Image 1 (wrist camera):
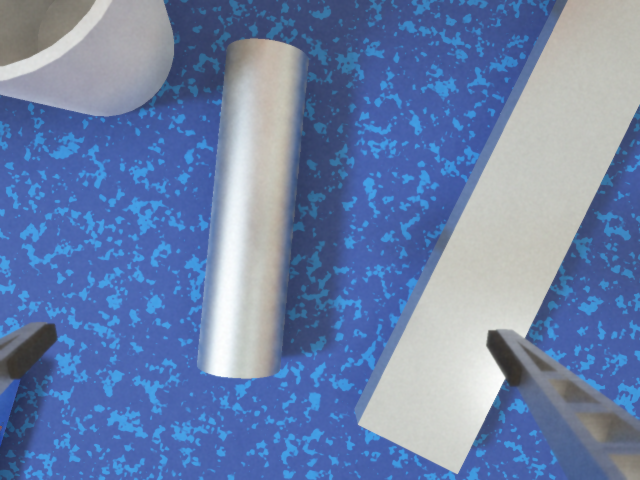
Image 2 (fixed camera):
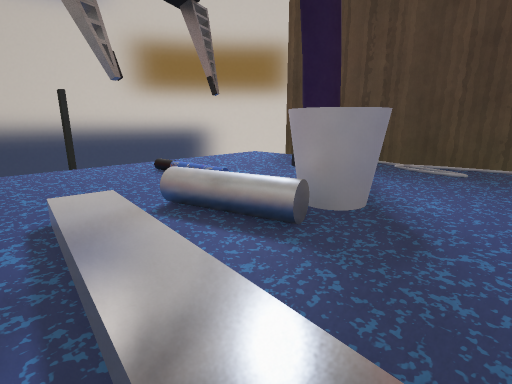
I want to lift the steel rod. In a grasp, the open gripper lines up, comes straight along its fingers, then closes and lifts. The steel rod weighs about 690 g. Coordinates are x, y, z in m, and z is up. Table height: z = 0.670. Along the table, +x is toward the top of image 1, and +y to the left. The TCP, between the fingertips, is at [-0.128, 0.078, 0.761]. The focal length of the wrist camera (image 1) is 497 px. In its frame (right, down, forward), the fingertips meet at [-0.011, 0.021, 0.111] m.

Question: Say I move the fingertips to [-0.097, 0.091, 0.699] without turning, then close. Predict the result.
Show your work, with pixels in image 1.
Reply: Open fingertips: [116, 212] and [390, 216]
Their height above the table: 0.029 m
Way in: clear.
The fingers overlap it by 0.003 m from their tips.
They meet a corner or a slope.
That's too steep for friction to hold.
Answer: It slips out of the fingers as they lift.

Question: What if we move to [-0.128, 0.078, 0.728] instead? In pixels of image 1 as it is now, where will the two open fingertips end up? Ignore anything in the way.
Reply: [117, 311] and [447, 316]

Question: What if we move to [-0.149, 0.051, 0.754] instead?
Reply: [186, 415] and [589, 421]

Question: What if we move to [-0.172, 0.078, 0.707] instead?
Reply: [142, 436] and [431, 440]

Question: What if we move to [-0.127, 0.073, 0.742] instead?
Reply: [115, 315] and [480, 320]
